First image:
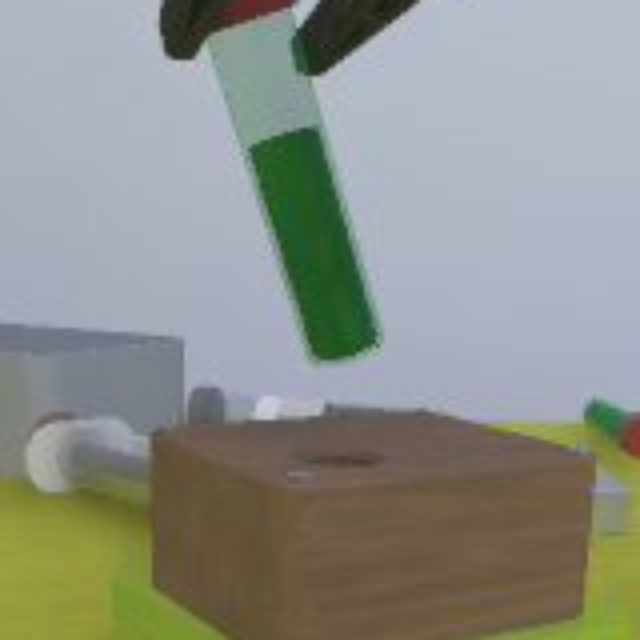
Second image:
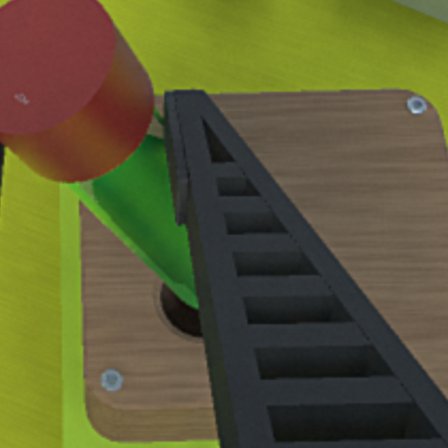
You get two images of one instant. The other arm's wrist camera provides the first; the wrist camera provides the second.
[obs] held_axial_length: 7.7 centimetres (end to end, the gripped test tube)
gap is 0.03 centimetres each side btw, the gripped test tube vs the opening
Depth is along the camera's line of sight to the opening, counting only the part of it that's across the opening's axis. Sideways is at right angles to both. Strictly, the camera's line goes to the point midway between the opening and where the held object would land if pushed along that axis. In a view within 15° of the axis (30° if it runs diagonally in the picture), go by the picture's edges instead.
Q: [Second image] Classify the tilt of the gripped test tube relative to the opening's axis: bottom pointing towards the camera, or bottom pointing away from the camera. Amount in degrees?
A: Away, 8 degrees

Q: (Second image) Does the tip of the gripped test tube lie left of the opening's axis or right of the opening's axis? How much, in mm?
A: Right, 0.7 mm

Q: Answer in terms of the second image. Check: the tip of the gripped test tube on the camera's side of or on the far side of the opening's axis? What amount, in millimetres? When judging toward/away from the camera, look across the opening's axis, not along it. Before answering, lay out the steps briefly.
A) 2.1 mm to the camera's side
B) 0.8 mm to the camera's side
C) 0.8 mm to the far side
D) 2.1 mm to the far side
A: The second image: bottom at x=213, y=268, opening at x=201, y=295
The first image: bottom at x=347, y=351, opening at x=338, y=456
Let g be the gap along the axis, d the offset away from the second image's camera, and s the offset to the right in the second image
s ≈ 0.7 mm
In the second image it looks 5.3 mm out along the axis: 0.33 g + 0.94 d = 5.3
In the first image it looks 21.2 mm out along the axis: 0.98 g + 0.19 d + 0.03 s = 21.2
Solving: g = 22.0 mm, d = -2.1 mm
So: A
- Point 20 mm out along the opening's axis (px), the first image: x=341, y=360
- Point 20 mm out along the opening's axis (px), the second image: x=212, y=261
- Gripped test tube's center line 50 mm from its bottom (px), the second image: x=118, y=156
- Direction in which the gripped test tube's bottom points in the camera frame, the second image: [0.37, 0.43, 0.83]
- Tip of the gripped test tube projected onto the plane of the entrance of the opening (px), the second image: x=201, y=305
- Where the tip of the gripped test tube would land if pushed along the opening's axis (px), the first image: x=343, y=458
